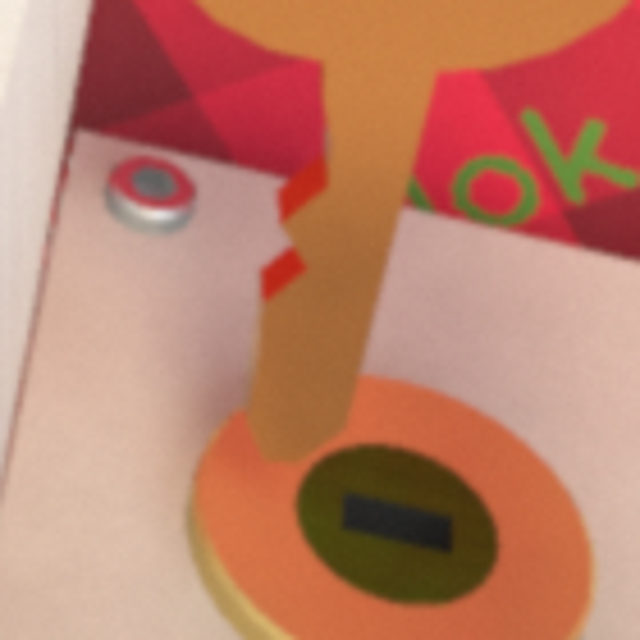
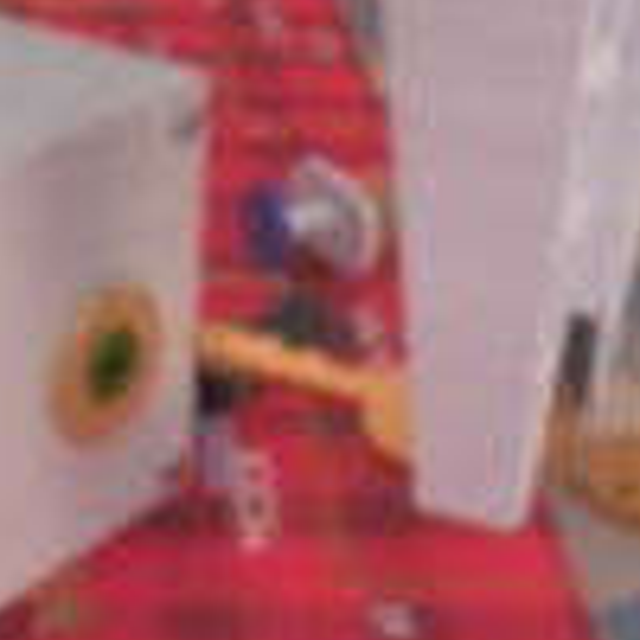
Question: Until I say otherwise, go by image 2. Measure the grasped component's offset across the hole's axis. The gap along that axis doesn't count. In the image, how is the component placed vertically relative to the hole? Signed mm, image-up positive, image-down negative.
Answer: +7.7 mm
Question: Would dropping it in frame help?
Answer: Yes
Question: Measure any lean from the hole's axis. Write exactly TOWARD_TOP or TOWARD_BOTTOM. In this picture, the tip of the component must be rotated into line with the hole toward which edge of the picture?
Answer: TOWARD_TOP
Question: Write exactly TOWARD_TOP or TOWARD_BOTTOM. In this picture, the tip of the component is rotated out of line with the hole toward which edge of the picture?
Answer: TOWARD_BOTTOM
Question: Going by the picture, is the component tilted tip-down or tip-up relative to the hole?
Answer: tip-down
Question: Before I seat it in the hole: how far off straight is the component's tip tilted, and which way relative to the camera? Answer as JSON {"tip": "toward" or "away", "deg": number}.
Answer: {"tip": "toward", "deg": 2}
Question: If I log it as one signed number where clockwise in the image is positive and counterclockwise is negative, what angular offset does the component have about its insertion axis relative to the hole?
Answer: -9°
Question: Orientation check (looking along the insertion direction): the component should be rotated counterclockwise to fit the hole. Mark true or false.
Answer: False
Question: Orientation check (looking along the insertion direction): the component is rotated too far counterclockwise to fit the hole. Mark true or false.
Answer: True
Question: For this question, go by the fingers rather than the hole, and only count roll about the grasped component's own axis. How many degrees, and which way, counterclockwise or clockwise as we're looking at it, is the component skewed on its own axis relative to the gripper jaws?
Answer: 9 degrees counterclockwise
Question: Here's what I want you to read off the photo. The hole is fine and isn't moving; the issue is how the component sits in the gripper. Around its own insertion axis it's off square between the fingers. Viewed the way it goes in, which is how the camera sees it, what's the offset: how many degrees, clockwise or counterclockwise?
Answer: 9 degrees counterclockwise
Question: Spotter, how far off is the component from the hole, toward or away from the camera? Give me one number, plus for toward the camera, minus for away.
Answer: -5.3 mm
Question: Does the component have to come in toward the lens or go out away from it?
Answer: in
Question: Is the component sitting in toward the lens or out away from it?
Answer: out
